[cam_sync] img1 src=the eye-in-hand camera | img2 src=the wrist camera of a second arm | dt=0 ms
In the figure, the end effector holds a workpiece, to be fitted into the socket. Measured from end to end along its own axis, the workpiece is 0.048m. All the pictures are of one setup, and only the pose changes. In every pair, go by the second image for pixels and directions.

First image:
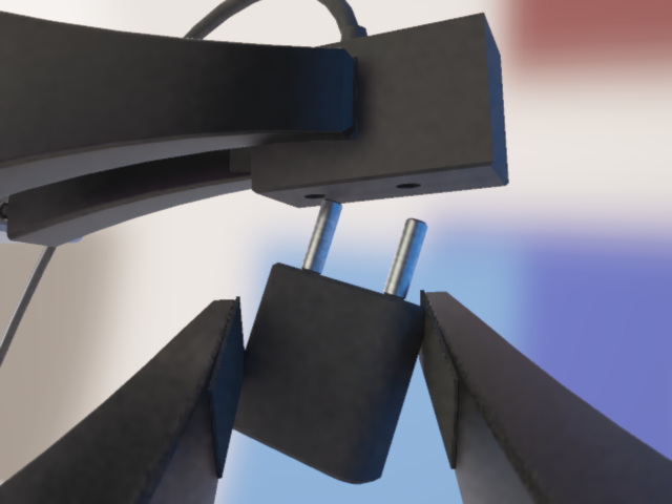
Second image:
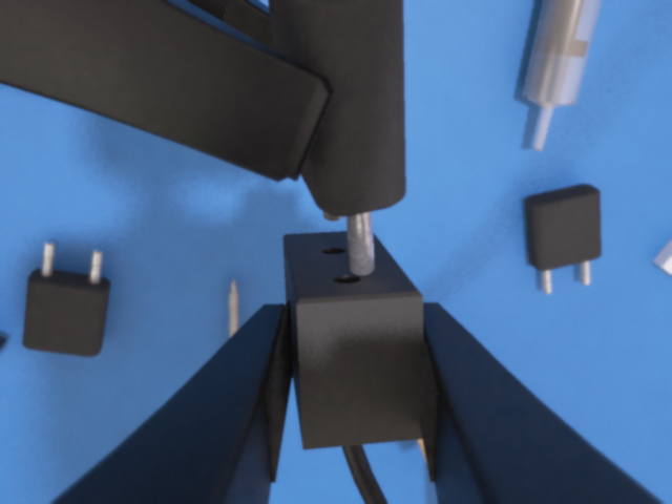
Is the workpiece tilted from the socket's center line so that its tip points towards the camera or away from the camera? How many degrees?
Away, 20 degrees
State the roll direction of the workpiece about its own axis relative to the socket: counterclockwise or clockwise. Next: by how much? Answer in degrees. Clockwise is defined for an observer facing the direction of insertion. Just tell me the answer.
Counterclockwise, 7 degrees
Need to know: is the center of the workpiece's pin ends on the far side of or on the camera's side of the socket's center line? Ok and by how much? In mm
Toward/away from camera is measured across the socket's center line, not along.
Far side, 2 mm
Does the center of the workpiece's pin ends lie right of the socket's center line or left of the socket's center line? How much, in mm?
Right, 1 mm
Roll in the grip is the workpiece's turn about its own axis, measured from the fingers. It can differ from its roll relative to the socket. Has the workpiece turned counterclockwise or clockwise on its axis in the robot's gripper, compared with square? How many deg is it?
Counterclockwise, 30 degrees
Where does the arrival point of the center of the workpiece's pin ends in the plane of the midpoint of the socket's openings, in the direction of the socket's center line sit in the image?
(347, 260)

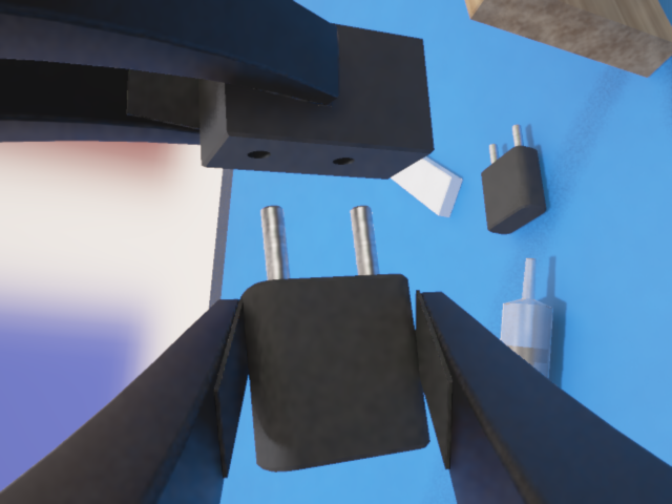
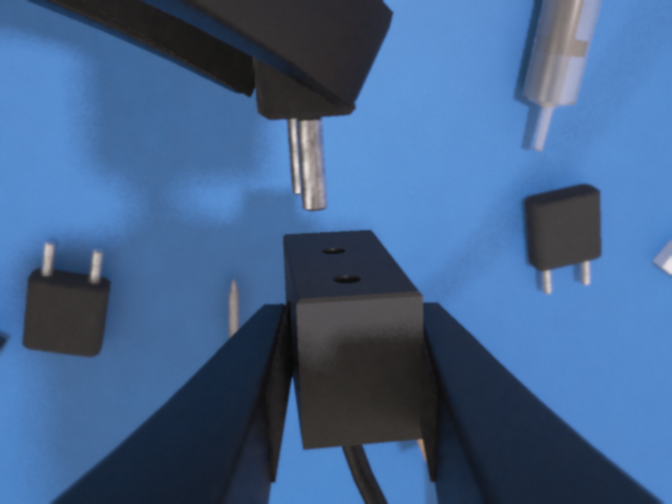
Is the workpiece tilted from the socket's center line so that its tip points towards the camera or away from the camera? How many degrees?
Towards, 2 degrees
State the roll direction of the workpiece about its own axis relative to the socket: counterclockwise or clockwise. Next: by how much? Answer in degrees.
Counterclockwise, 2 degrees
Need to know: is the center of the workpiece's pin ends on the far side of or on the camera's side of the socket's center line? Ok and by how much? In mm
0 mm
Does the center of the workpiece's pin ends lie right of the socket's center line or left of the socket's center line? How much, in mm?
Left, 5 mm
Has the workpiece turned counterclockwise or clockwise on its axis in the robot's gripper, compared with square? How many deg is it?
Clockwise, 23 degrees
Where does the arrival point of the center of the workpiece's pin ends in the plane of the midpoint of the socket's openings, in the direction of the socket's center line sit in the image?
(310, 265)

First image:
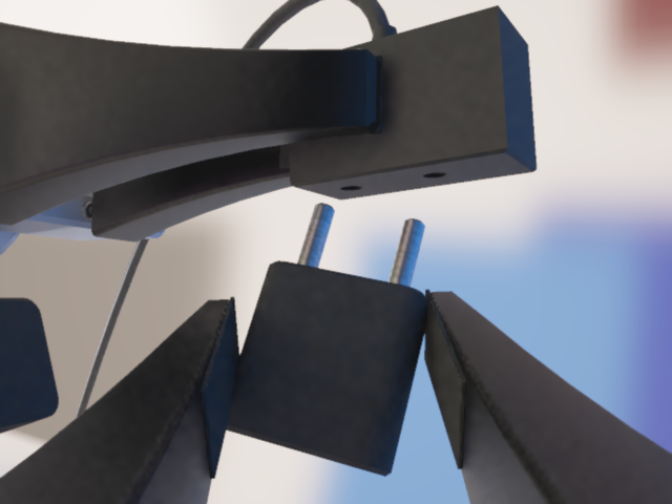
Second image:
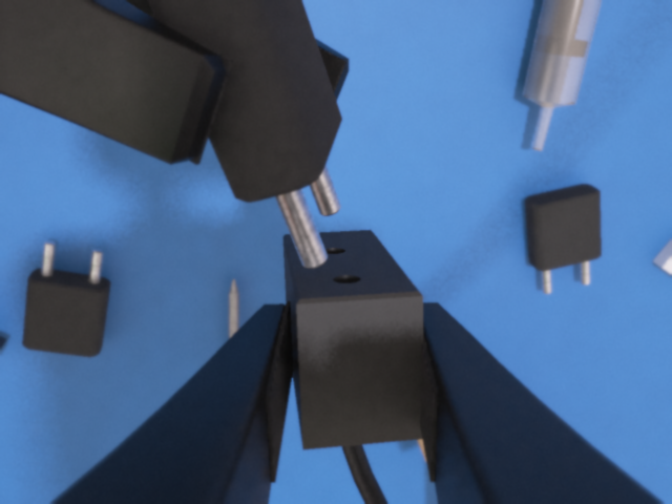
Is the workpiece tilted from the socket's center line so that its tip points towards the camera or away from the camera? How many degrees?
Away, 12 degrees
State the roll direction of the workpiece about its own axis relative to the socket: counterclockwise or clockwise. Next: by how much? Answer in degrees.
Clockwise, 17 degrees
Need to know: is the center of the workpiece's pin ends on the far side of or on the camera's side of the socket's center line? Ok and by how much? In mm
Camera's side, 4 mm
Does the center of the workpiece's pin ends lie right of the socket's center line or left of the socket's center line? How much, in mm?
Left, 3 mm
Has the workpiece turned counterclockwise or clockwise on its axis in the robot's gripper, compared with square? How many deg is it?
Counterclockwise, 12 degrees
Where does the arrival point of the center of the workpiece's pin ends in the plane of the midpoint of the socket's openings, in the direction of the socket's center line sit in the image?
(325, 271)

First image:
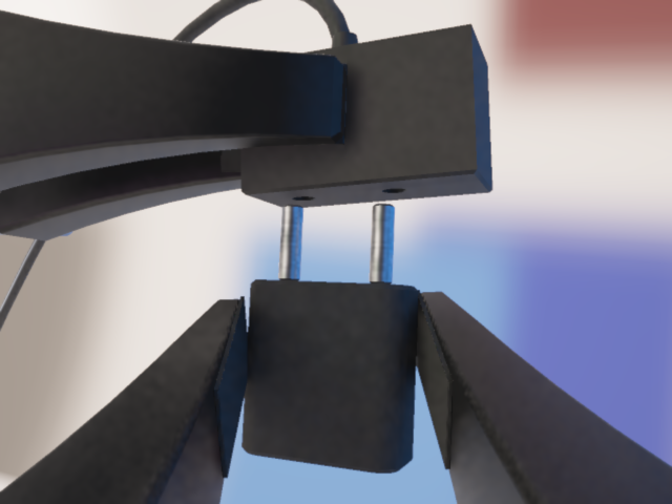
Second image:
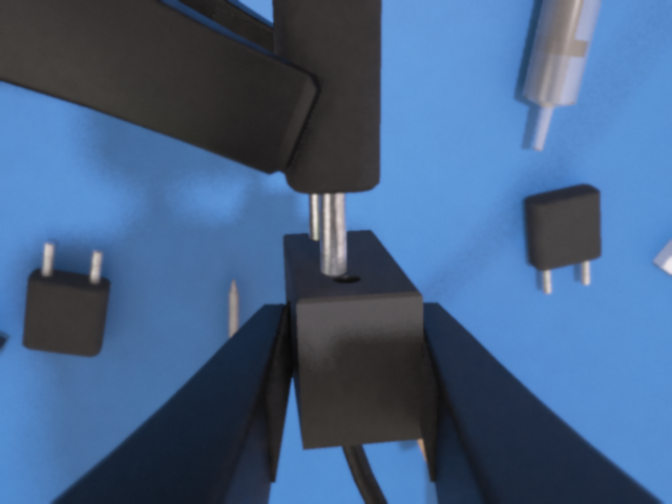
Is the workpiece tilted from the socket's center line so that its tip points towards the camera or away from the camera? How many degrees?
Away, 4 degrees
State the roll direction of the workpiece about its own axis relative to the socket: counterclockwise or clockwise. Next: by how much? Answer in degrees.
Counterclockwise, 1 degree
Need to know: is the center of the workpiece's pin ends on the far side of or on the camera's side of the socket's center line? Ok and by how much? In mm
Camera's side, 2 mm
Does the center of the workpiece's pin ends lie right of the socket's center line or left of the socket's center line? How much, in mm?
Left, 2 mm
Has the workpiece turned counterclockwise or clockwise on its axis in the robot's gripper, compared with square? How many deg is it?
Counterclockwise, 22 degrees
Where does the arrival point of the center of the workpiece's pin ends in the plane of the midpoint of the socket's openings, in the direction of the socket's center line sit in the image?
(326, 267)

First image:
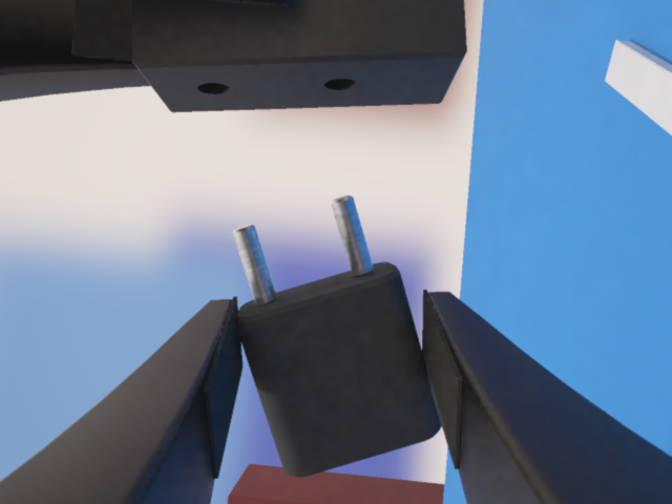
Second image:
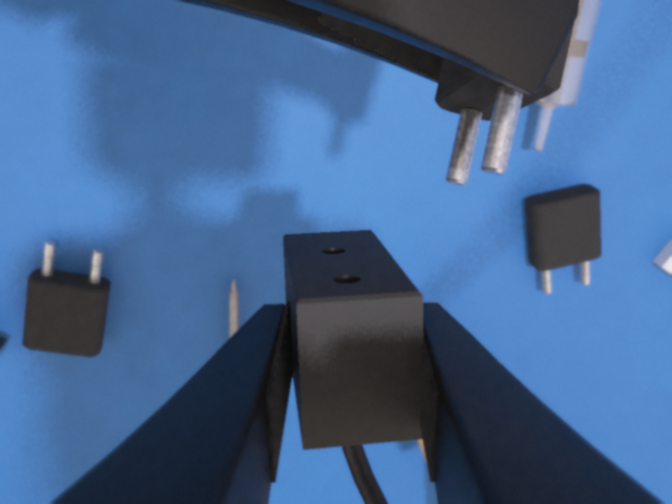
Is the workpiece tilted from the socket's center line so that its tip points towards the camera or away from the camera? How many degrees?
Towards, 18 degrees
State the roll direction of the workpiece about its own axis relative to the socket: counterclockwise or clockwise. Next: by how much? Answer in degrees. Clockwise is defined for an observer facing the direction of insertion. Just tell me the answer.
0 degrees
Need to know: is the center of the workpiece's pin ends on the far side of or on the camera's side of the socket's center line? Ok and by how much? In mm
Far side, 6 mm
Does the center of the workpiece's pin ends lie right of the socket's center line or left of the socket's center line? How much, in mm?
Right, 24 mm
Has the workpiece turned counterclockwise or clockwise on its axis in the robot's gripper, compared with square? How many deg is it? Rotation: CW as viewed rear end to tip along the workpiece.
Clockwise, 2 degrees
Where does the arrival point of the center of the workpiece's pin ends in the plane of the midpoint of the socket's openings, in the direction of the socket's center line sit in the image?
(470, 255)

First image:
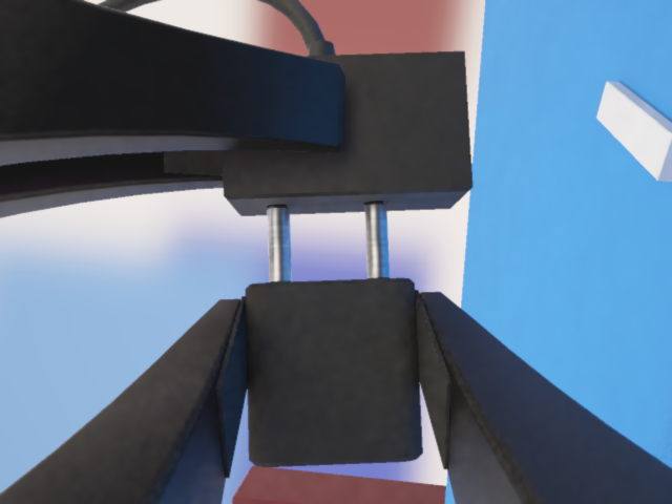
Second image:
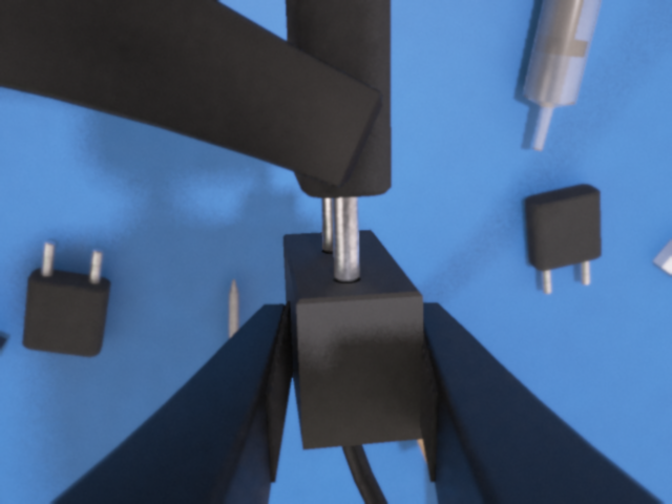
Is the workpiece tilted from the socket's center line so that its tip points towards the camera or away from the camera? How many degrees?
0 degrees
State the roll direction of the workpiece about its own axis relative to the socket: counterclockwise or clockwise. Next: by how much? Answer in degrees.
0 degrees
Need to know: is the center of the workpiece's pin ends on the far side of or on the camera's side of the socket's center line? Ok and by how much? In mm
0 mm
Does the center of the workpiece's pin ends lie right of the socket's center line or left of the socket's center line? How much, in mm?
0 mm
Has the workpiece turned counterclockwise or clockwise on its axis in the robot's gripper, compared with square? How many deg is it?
0 degrees
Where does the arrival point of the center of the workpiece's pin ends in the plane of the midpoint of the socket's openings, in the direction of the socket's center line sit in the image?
(339, 264)
